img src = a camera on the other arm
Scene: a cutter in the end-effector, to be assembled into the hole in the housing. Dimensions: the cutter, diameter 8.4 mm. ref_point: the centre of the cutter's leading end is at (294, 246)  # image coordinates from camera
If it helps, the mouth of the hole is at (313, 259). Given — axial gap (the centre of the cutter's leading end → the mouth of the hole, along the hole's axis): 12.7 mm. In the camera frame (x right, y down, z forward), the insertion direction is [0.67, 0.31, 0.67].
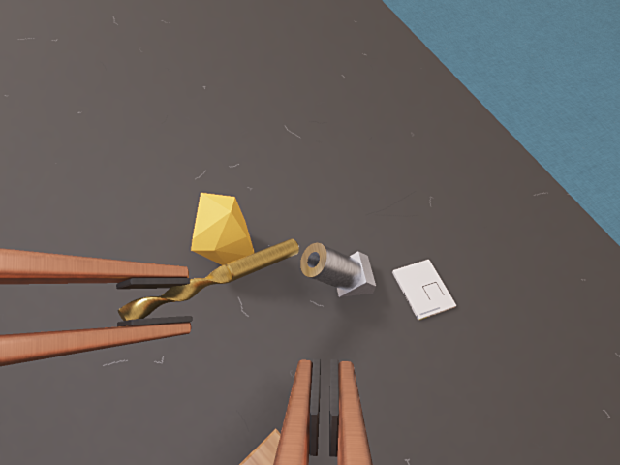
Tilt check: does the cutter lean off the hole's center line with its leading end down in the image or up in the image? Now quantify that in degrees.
up, 36°

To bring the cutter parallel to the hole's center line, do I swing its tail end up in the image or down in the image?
up

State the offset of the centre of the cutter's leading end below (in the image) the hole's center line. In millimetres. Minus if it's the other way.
-3

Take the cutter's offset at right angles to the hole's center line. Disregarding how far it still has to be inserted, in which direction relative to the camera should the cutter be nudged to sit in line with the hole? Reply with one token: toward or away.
toward

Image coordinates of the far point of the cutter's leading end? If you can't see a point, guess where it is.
(290, 244)

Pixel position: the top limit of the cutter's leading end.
(294, 240)

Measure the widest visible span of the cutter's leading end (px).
13 px

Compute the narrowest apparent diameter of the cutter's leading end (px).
7 px

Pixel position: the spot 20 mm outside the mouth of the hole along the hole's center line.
(286, 248)

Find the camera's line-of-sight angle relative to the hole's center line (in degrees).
46°

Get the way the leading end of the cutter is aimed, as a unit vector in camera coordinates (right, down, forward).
[0.75, -0.29, 0.60]

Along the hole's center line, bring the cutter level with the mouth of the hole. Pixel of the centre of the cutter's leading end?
(311, 253)

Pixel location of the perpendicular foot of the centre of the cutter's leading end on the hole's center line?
(296, 252)

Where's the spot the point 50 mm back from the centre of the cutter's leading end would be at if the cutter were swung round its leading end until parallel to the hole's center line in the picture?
(215, 212)
